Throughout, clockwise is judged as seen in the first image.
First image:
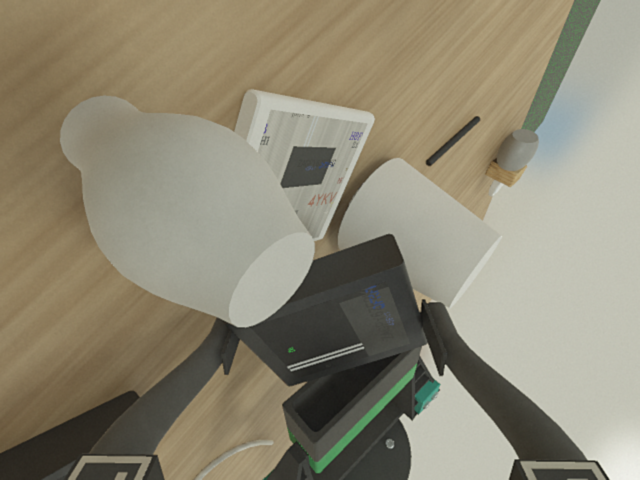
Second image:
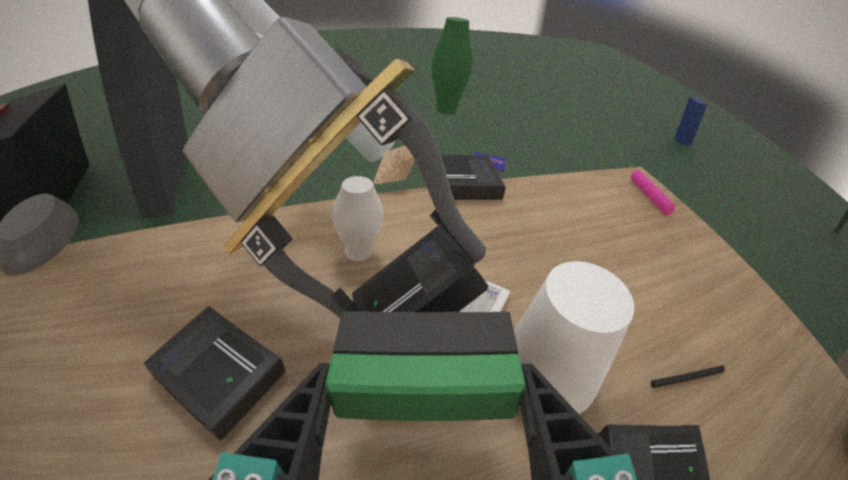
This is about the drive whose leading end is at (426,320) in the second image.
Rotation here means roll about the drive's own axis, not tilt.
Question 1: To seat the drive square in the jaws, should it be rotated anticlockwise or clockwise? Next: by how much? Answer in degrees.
Clockwise, 10 deg
